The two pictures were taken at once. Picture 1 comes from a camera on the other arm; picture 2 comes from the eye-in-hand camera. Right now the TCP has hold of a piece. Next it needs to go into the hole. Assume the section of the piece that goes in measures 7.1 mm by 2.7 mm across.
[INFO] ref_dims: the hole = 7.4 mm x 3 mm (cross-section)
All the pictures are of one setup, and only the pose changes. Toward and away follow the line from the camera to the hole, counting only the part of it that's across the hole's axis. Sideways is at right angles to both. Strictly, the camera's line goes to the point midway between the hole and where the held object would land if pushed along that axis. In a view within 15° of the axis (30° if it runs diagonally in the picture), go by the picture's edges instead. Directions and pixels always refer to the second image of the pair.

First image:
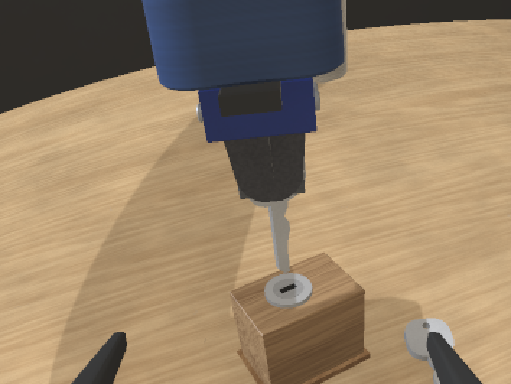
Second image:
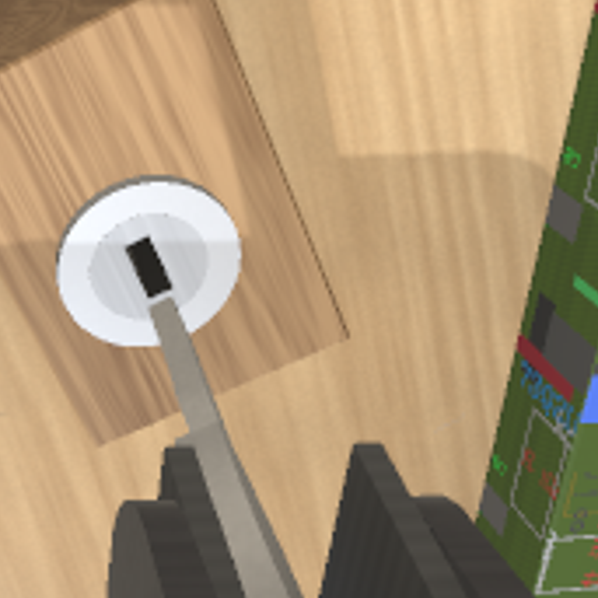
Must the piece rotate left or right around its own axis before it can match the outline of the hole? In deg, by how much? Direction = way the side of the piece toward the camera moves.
0°
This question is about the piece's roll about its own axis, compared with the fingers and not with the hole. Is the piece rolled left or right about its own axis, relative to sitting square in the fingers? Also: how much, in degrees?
28° left
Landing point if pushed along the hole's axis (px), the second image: (147, 267)

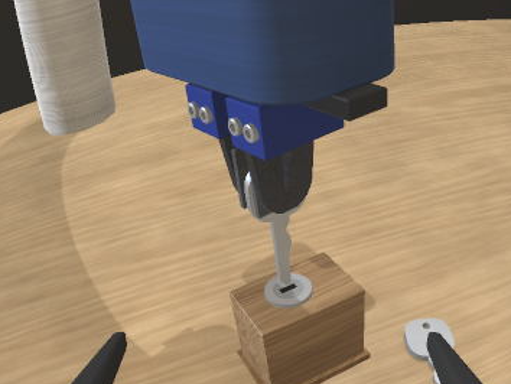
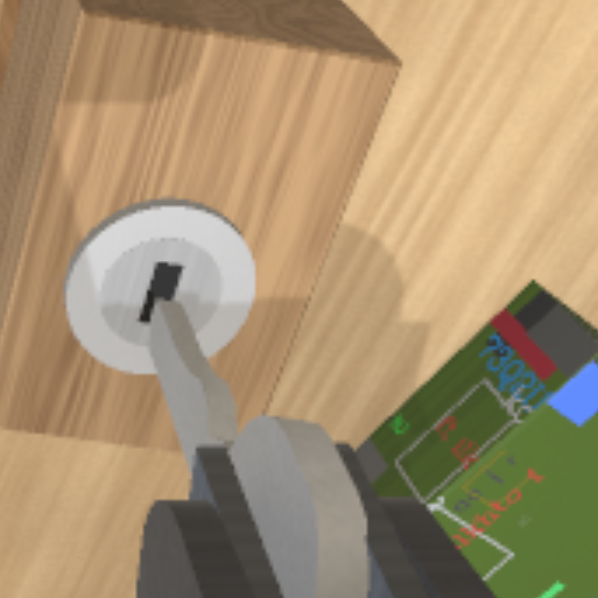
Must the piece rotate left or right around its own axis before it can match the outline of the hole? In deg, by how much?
0°
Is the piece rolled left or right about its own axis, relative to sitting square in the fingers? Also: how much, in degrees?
10° right
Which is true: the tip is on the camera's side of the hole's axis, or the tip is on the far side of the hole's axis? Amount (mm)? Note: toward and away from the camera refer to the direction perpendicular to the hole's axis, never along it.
0 mm
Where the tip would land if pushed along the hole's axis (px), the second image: (160, 294)

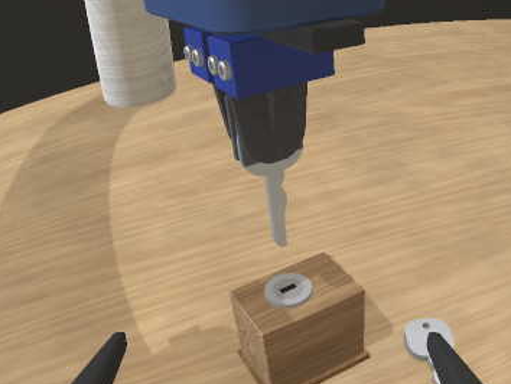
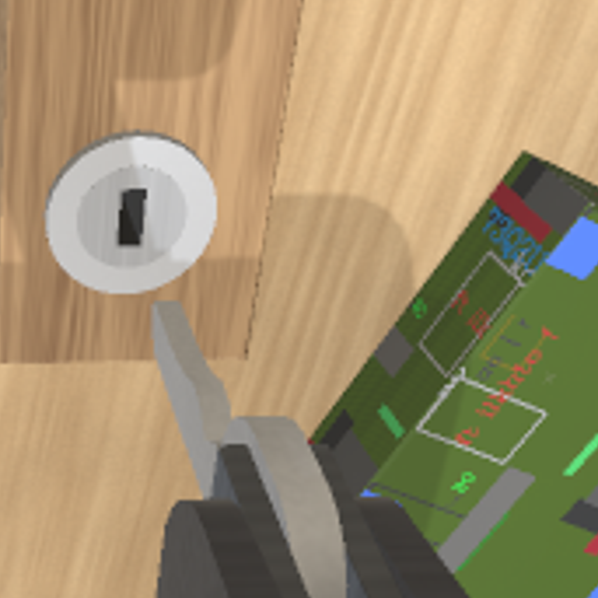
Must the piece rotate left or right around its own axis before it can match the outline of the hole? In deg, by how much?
0°
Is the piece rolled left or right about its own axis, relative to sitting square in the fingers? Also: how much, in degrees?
0°
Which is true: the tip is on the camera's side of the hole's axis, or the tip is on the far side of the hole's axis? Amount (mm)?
0 mm
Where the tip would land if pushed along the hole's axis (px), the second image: (131, 218)

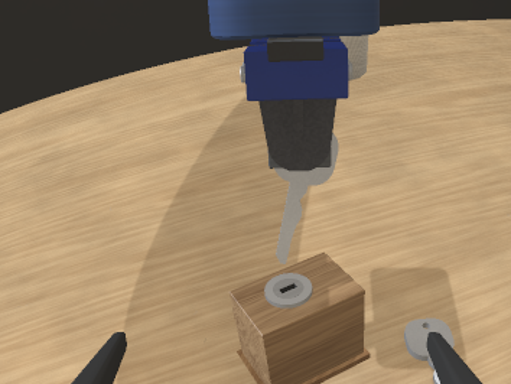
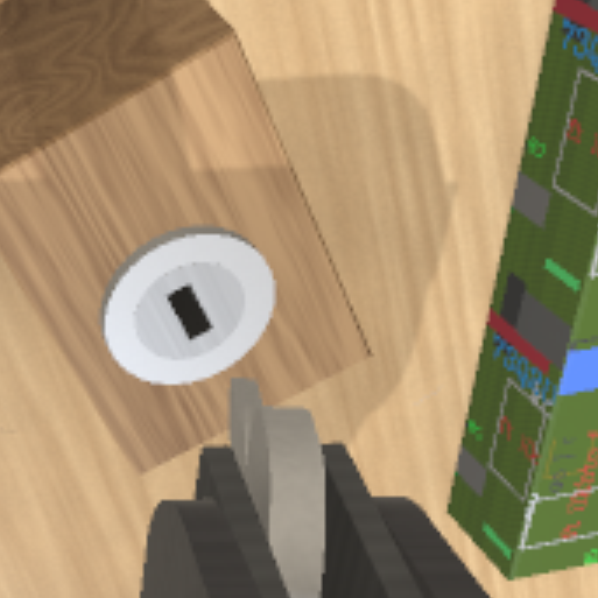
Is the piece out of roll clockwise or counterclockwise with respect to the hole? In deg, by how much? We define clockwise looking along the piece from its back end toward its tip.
30° clockwise
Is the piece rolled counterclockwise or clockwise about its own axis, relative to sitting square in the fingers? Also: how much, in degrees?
1° clockwise
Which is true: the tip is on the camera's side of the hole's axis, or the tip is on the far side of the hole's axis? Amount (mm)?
1 mm to the far side
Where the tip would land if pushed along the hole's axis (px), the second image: (199, 316)
